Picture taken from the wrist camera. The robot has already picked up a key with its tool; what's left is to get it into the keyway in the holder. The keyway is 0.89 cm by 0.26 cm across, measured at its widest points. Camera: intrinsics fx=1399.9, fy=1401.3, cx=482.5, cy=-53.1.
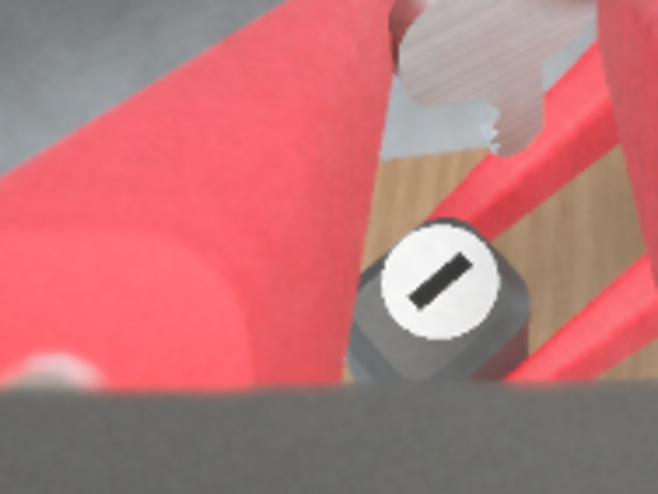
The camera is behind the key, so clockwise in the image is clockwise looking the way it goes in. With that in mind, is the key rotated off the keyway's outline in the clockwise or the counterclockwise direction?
It's rotated off in the clockwise direction.
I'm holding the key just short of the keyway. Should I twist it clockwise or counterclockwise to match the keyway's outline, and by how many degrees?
Counterclockwise, 13 degrees.
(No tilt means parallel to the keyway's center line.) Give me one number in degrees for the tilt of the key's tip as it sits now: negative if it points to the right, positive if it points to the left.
-2°
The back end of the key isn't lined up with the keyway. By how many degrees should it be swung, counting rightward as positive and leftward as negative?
+2°
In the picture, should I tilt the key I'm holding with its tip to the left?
Yes
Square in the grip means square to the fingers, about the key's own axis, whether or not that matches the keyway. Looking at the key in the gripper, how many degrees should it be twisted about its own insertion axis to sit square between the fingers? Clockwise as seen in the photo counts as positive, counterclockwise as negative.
28°
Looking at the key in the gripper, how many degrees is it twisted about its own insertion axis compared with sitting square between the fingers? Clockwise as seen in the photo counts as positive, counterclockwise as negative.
-28°
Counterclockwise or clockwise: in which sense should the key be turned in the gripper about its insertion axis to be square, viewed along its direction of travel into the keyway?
Clockwise
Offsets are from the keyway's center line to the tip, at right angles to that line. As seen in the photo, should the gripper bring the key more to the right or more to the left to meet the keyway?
It should bring it more to the left.
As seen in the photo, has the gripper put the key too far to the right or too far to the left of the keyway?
It has put it too far to the right.
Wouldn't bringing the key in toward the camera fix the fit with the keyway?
Yes
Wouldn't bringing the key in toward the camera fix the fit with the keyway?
Yes
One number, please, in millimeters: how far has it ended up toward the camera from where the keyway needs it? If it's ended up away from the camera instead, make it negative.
-12.7 mm
